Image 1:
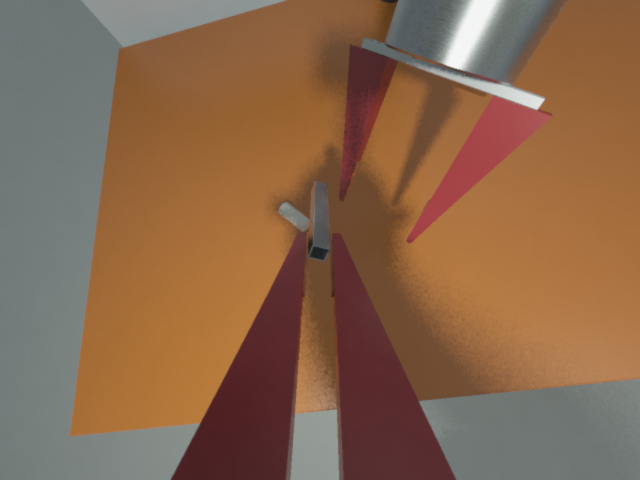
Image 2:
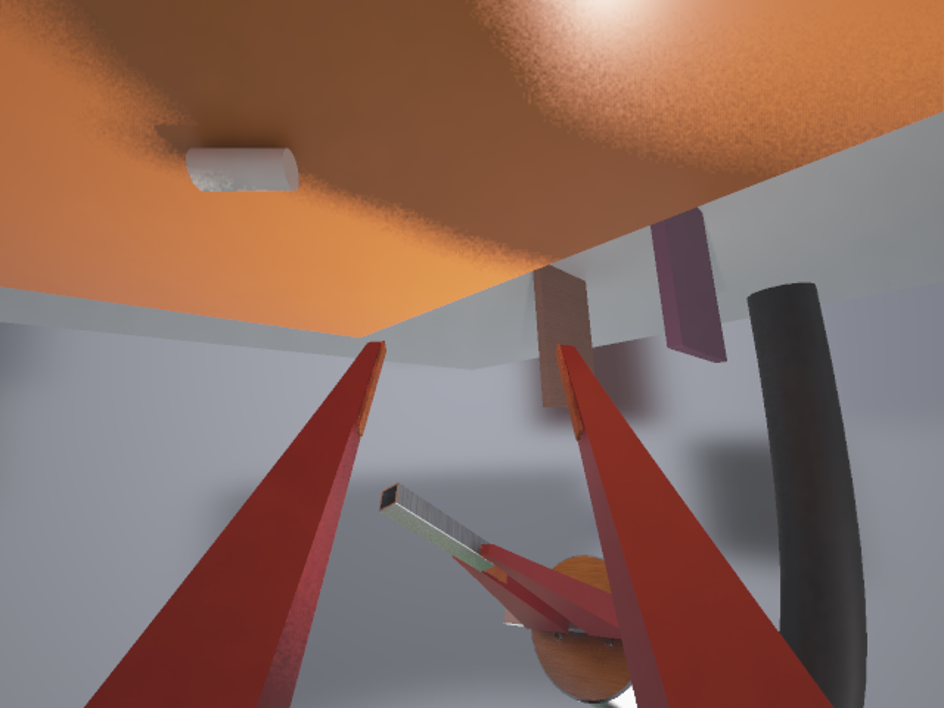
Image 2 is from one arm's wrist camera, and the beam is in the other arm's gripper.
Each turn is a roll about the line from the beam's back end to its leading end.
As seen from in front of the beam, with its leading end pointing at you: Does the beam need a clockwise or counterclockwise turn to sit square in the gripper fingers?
clockwise

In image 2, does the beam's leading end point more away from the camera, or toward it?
toward
